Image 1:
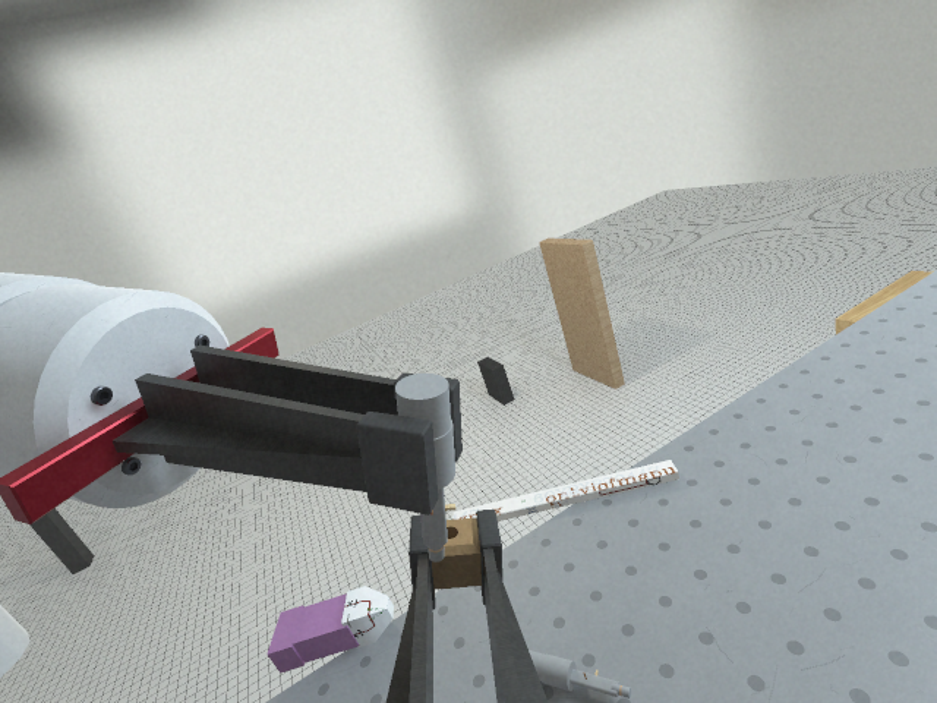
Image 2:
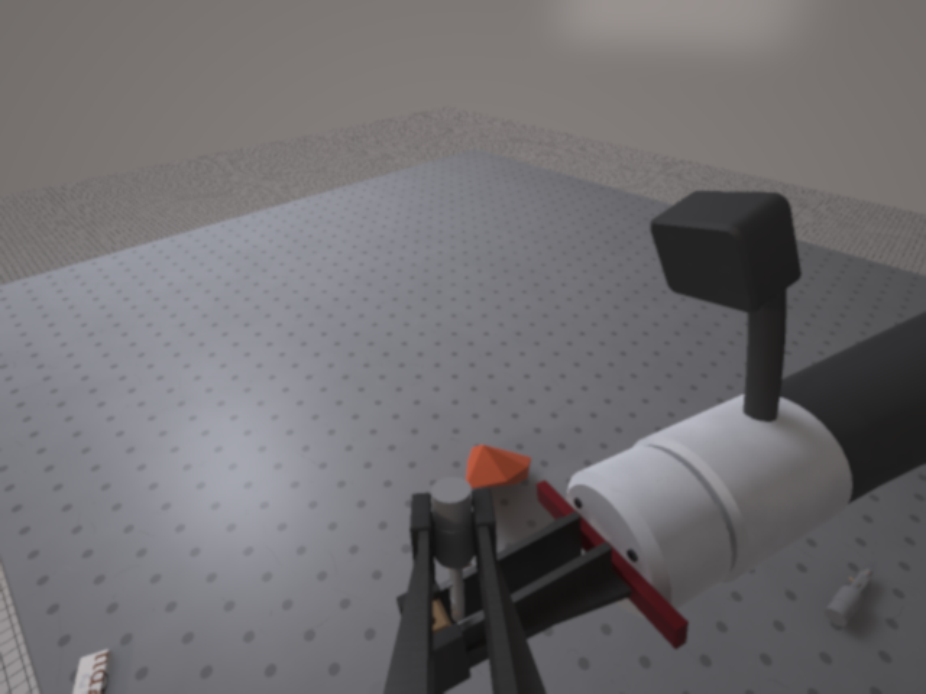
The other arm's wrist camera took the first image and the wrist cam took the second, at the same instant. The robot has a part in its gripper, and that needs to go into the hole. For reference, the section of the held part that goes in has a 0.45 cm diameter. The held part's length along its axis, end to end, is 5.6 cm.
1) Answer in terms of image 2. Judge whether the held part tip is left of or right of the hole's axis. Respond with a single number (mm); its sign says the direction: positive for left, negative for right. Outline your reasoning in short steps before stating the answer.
Tip at (458,616), hole at (429,620)
Gap along the axis ≈ 1.5 mm
Pushed straight in, it lands at (458,619)
Its miss has a component of 29.3 px right
Scale that way ≈ 2.77 px/mm
Offset = 29.3 / 2.77 = 10.6 mm
Final answer: -10.6
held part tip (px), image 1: (436,555)
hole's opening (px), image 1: (450,532)
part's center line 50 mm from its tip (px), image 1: (424,408)
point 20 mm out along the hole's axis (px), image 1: (446,481)
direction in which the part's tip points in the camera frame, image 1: [0.03, 0.90, 0.43]
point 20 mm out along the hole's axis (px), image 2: (425,579)
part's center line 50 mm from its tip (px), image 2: (451,505)
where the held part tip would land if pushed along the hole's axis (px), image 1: (437,559)
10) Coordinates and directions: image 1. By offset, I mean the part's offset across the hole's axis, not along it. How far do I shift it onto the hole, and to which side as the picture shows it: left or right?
4.6 mm to the right
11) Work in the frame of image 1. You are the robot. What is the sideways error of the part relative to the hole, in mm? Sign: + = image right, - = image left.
-4.6 mm
